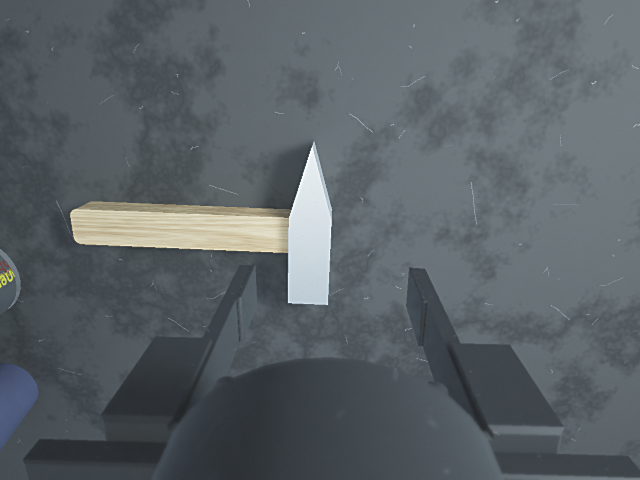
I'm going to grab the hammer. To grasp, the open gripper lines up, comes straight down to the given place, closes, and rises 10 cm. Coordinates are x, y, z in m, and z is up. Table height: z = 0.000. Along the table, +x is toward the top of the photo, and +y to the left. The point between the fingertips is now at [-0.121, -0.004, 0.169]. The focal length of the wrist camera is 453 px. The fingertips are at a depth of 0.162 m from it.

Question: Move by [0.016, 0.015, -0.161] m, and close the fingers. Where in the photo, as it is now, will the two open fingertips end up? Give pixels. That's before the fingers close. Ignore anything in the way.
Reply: [271, 162] and [351, 163]

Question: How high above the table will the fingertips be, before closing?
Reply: 0.008 m

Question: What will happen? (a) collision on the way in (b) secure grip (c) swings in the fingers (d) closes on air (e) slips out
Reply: c
